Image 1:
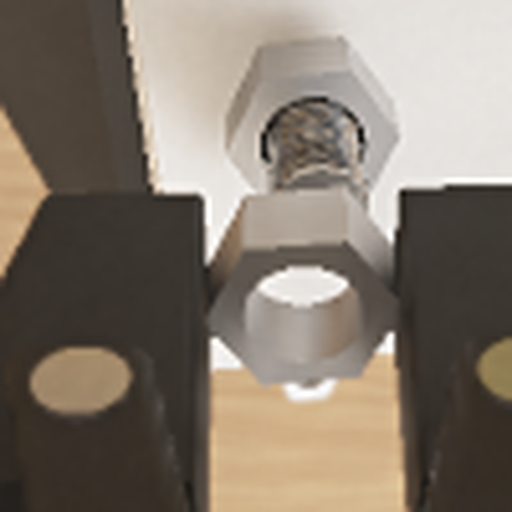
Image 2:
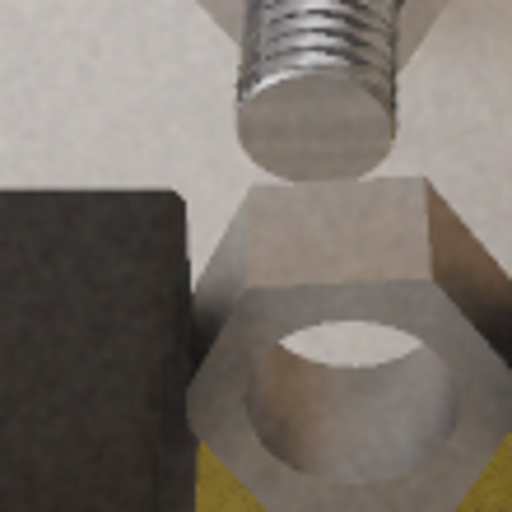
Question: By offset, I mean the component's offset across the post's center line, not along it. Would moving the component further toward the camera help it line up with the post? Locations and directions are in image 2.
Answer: Yes

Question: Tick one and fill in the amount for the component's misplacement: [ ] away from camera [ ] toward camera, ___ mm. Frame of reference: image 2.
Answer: Away from camera, 1 mm

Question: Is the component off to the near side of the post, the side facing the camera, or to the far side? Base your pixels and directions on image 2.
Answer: far

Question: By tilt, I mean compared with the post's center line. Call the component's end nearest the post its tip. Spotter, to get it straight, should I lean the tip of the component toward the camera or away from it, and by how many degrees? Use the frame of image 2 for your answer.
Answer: Toward the camera, 7.3°

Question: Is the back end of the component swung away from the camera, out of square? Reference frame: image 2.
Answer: No

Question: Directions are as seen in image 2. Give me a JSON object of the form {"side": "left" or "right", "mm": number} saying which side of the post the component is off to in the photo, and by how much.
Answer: {"side": "right", "mm": 1}

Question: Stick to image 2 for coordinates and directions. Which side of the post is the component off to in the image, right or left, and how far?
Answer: Right, 1 mm

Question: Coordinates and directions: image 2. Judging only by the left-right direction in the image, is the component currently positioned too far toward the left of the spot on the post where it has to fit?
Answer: No
